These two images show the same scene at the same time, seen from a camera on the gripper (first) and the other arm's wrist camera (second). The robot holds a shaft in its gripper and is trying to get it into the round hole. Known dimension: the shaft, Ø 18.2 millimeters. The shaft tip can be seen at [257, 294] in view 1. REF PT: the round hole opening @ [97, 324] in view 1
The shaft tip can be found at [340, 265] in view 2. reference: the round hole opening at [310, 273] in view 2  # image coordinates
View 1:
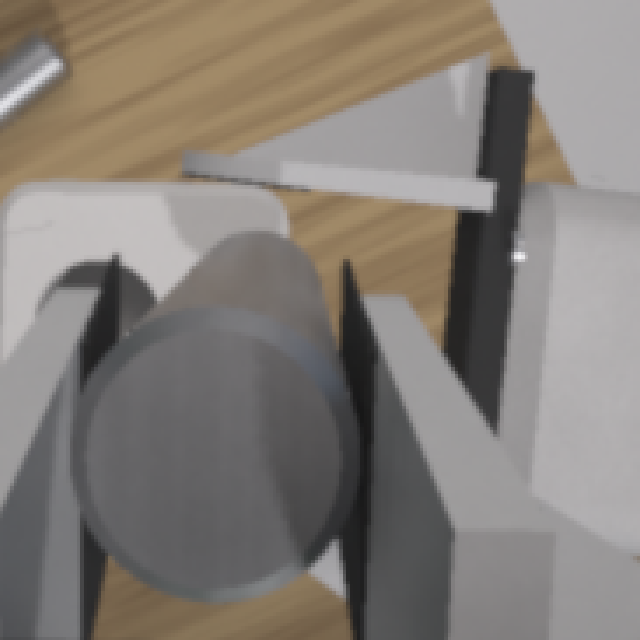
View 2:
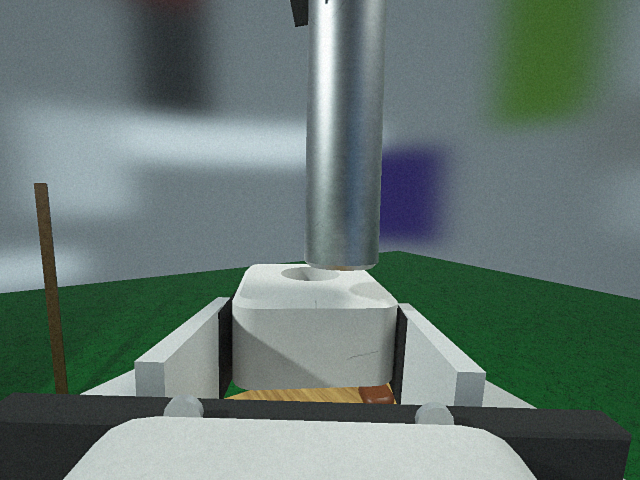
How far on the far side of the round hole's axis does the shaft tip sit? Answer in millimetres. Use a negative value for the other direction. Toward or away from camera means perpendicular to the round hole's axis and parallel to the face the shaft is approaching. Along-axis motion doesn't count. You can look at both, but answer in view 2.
-22
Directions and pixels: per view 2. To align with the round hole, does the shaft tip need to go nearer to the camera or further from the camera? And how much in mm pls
22 mm further
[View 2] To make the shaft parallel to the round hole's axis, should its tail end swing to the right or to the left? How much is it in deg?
1 degree right
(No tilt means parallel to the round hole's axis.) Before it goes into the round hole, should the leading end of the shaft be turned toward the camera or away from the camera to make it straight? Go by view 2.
away
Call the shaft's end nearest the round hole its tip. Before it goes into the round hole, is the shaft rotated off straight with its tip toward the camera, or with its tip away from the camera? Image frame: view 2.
It's rotated with its tip toward the camera.
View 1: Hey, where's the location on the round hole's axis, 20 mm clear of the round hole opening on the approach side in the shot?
[82, 344]
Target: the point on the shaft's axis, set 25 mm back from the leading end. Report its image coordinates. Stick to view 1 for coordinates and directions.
[250, 318]
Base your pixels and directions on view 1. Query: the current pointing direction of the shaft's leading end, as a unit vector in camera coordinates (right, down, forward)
[0.05, 0.07, 1.00]
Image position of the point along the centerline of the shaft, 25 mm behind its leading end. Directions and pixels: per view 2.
[343, 163]
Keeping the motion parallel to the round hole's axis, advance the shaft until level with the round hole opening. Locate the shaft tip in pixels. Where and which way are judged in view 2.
[339, 295]
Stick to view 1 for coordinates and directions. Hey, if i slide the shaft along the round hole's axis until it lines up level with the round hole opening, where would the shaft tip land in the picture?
[255, 289]
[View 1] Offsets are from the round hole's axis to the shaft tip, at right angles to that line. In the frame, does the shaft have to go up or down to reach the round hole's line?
It has to go down in the frame.
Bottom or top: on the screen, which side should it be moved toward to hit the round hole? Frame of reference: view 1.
bottom
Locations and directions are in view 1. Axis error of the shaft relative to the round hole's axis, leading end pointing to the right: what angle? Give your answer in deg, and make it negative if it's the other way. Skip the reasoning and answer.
4
